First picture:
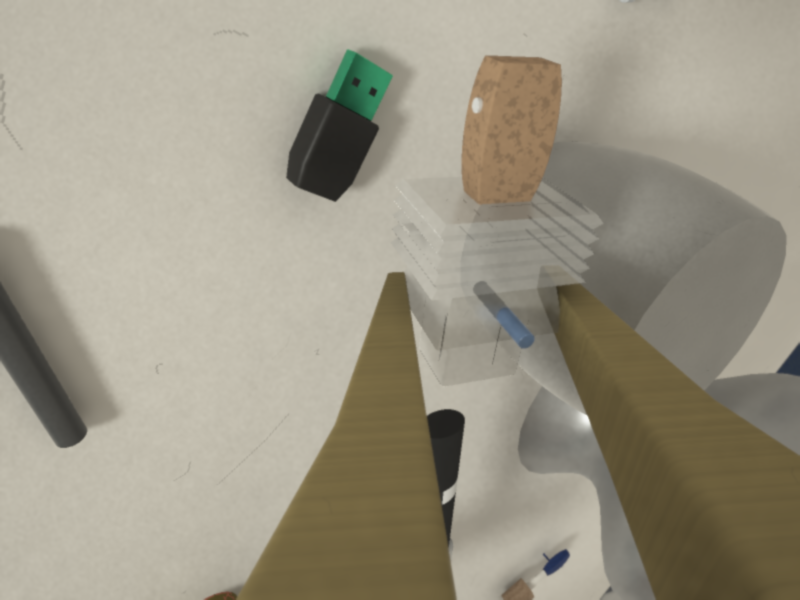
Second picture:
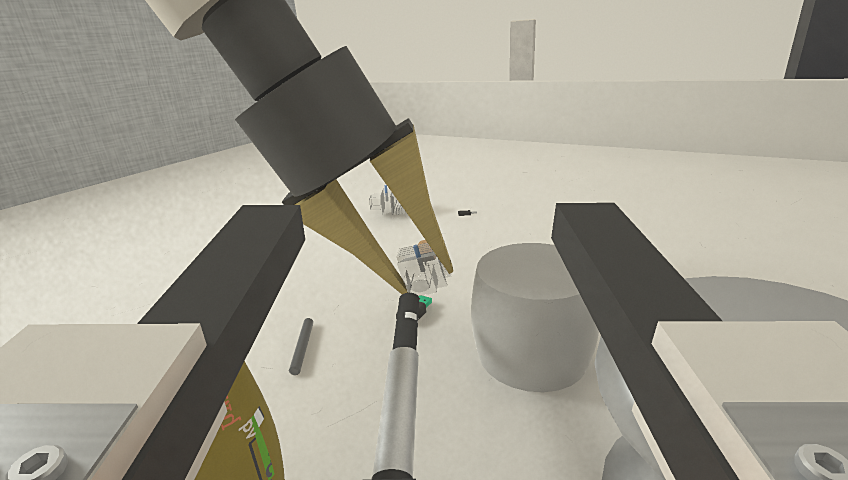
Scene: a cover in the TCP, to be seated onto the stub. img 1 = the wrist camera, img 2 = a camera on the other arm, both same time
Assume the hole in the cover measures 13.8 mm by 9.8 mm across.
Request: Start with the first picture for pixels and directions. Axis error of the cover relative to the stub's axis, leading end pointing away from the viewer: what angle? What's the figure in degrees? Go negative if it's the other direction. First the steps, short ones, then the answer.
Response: If it were straight, the cover would be seen about 50° from end-on
It's seen about 53° from end-on
Its rear end leans 53 - 50 = 3° away from the viewer, so its leading end points toward the viewer
So: -3
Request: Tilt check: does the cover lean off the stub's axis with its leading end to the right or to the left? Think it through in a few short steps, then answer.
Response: Leading end at [466, 360]
50 mm back along its center line: [504, 156]
If it were straight, that would be at [490, 158]
The difference has a component of 14.2 px to the right
At about 5.32 px/mm, that's 14.2 / 5.32 = 2.7 mm
Its rear end leans asin(2.7 / 50) = 3° that way, so its leading end points to the left
So: left
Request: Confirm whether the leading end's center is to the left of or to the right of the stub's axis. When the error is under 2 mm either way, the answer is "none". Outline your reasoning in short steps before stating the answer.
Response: Leading end at [466, 360], stub at [442, 423]
Gap along the axis ≈ 16.9 mm
Pushed straight on, it lands at [460, 411]
Its miss has a component of 16.5 px to the right
Scale that way ≈ 3.98 px/mm
Offset = 16.5 / 3.98 = 4.1 mm
So: right
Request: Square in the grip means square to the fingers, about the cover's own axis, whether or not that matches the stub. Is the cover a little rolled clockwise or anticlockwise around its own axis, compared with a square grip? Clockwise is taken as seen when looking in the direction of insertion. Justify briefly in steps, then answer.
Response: Across its leading end, its midline runs from [429, 366] to [501, 355]
Square in the fingers, that would run from [426, 359] to [505, 361]
So it's rolled about 16° anticlockwise
So: anticlockwise
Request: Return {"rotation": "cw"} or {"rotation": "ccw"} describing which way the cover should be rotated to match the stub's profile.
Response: {"rotation": "ccw"}
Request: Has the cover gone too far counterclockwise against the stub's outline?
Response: No
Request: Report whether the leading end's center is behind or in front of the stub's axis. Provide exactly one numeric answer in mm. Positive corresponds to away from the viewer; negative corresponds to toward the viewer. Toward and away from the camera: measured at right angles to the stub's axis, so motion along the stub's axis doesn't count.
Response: 5.0
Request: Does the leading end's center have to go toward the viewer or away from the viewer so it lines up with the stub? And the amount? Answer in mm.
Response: toward, 5.0 mm
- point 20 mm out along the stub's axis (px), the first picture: [448, 362]
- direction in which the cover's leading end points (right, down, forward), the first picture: [-0.08, 0.84, 0.53]
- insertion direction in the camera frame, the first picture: [-0.02, 0.82, 0.57]
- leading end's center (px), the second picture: [420, 285]
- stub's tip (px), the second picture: [409, 298]
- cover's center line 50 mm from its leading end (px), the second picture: [426, 252]
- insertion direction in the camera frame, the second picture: [-0.02, 0.42, -0.91]
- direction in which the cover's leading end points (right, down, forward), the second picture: [-0.09, 0.42, -0.90]
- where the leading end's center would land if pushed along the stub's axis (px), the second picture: [419, 299]
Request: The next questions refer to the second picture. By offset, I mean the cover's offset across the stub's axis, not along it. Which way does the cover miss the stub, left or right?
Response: right
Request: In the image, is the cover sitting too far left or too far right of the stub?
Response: Right
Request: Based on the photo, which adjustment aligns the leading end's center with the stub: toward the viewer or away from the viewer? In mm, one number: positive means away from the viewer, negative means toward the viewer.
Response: -0.3
